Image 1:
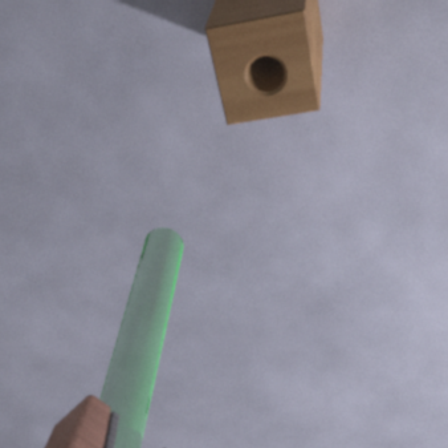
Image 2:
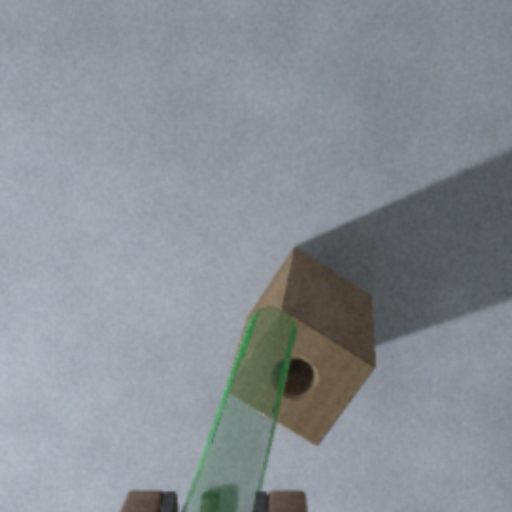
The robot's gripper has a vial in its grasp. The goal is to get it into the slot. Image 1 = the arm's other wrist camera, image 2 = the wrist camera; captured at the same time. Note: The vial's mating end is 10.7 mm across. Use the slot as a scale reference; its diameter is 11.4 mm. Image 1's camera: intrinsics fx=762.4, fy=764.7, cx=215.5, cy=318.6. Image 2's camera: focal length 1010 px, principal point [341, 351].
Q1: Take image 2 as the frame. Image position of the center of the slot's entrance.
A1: [294, 377]

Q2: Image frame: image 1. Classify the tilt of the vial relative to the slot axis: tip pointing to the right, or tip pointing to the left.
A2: Left

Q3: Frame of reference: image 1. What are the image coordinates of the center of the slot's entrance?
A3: [266, 75]

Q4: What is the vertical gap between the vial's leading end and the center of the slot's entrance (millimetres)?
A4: 56.7

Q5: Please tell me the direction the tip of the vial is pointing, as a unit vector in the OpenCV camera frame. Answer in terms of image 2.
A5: [0.04, -0.37, 0.93]

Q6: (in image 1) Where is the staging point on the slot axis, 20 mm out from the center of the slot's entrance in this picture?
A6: [261, 102]

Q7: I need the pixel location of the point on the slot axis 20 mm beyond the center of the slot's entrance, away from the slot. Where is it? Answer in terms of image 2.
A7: [290, 406]

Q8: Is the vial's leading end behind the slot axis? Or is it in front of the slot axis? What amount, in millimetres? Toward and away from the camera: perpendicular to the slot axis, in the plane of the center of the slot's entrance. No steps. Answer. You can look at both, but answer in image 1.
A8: 30.4 mm behind

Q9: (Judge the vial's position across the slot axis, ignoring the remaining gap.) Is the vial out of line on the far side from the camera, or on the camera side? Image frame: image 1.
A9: On the far side from the camera, 30.4 mm.

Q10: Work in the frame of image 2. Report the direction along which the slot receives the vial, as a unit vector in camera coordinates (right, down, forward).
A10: [0.01, -0.35, 0.94]

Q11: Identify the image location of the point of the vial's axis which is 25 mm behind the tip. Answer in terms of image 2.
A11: [259, 373]

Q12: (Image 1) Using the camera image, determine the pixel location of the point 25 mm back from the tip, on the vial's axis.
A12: [150, 298]

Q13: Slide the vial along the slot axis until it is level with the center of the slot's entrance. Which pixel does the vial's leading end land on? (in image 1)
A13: [194, 148]

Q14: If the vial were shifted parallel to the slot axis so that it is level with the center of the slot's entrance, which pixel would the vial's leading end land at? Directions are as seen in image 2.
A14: [287, 259]

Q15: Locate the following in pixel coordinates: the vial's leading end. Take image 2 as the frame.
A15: [272, 328]

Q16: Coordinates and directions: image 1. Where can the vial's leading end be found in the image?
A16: [164, 242]

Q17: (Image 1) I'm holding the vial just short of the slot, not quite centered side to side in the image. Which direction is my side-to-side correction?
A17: Rightward.

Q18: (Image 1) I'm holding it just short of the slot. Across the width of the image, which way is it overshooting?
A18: To the left.

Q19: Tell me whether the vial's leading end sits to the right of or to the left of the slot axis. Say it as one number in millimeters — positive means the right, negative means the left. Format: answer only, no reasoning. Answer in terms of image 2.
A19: -7.5
